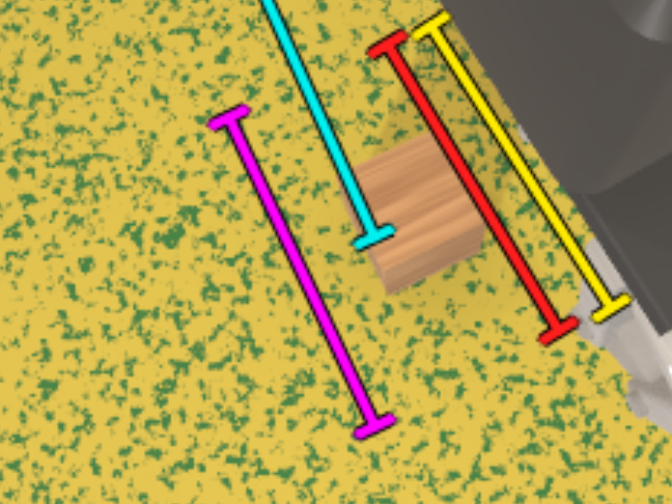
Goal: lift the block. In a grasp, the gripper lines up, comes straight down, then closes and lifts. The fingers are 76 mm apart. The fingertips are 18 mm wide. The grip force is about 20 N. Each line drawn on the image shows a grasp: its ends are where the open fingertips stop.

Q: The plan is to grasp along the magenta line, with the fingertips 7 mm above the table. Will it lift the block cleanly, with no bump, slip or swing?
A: No.
